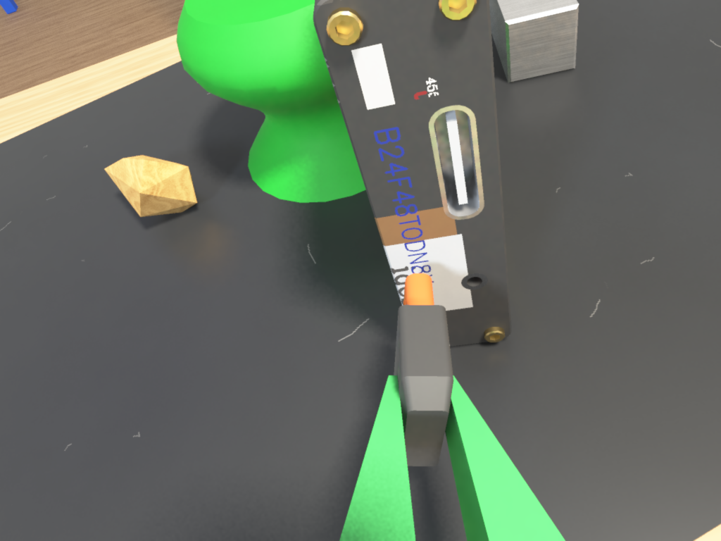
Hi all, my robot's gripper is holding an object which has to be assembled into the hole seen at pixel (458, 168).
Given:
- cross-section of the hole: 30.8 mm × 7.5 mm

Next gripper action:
Swing the object's tail end 5° away from the camera, pivoting on its leading end. Turn it 13° counterclockwise, as seen from its tail end. Shift the object 0.0142 m right and 0.0412 m towards the camera. Then slide it straight in.
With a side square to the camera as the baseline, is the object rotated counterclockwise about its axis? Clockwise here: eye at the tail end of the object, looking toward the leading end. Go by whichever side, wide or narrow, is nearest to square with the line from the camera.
No
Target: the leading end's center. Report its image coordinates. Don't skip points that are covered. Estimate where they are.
(415, 311)
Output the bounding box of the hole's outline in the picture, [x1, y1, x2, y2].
[434, 109, 479, 216]
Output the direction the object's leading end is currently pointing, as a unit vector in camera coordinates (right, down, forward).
[0.01, -0.71, 0.70]
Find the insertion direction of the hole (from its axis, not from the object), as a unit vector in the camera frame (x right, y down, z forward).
[0.00, -0.77, 0.64]
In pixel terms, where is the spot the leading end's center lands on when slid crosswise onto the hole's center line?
(462, 193)
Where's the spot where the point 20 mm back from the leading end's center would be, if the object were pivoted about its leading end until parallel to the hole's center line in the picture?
(420, 375)
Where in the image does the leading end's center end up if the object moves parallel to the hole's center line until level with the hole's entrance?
(413, 286)
